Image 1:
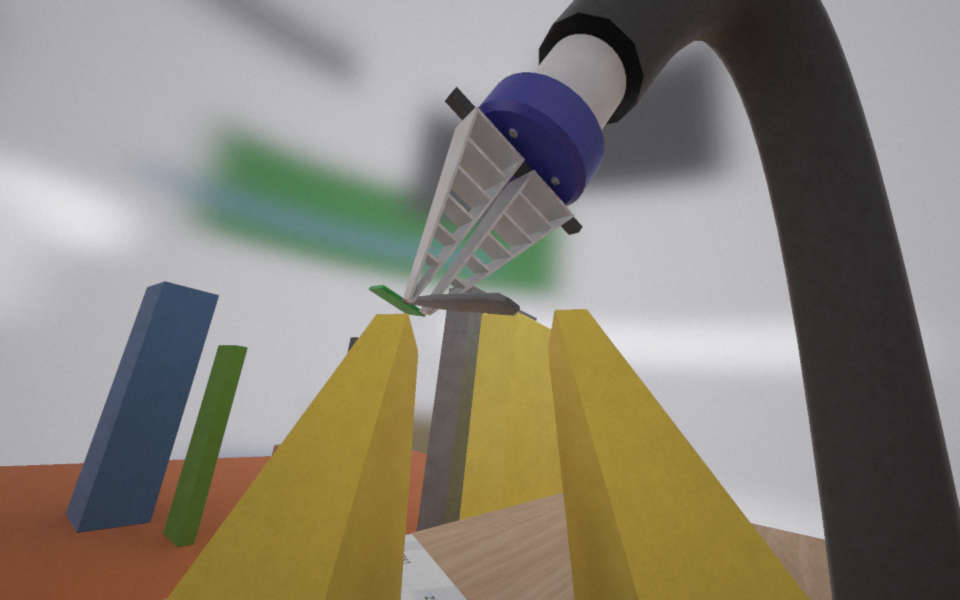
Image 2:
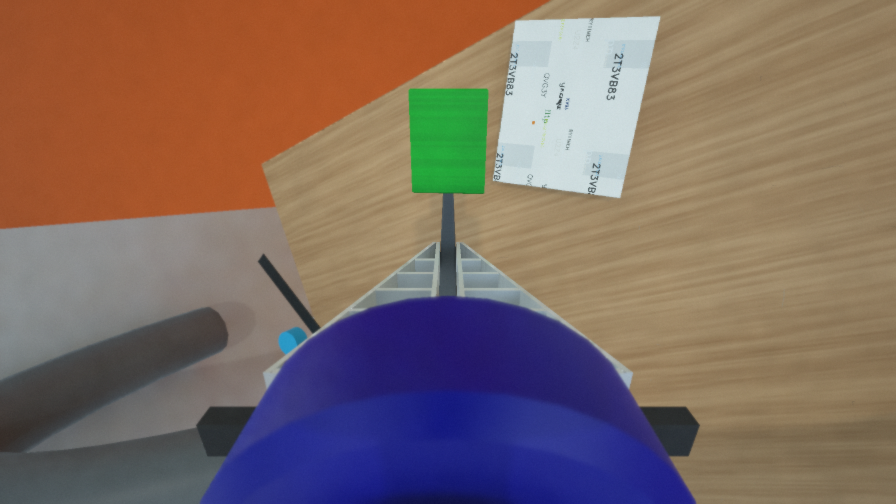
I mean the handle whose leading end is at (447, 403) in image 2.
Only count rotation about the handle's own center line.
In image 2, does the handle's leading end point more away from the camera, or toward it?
away

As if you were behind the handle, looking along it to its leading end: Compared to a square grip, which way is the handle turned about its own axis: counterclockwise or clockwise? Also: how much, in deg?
4° clockwise

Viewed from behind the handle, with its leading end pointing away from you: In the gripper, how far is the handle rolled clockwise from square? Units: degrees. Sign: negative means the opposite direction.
4
